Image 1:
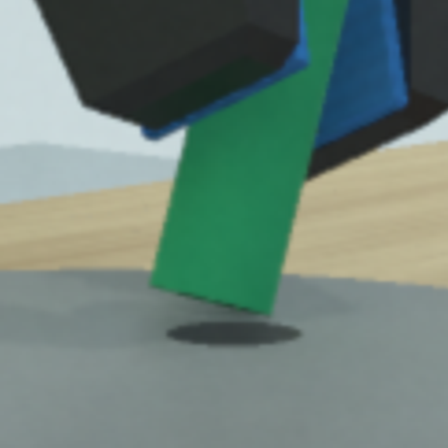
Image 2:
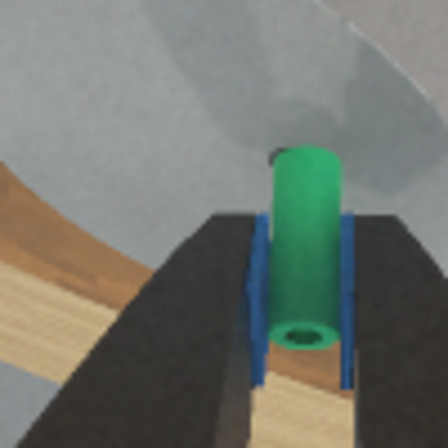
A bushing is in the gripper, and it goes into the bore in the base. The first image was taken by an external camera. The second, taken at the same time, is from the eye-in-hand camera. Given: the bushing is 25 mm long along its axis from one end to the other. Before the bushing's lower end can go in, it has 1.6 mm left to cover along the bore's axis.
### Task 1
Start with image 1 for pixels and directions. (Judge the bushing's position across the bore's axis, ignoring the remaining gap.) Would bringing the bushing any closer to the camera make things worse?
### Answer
No
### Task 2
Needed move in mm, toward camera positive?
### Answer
4.2 mm
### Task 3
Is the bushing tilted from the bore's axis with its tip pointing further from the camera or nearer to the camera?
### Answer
Nearer
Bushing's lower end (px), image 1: (210, 300)
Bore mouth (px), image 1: (234, 333)
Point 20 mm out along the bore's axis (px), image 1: (231, 48)
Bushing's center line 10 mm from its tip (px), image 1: (242, 165)
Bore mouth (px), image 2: (300, 169)
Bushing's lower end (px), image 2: (308, 165)
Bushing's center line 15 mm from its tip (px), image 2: (305, 264)
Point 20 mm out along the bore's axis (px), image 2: (246, 290)
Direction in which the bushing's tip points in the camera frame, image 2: [0.00, -0.74, 0.68]
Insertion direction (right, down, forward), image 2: [0.31, -0.68, 0.66]
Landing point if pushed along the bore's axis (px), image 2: (312, 155)
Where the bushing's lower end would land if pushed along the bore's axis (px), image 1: (210, 322)
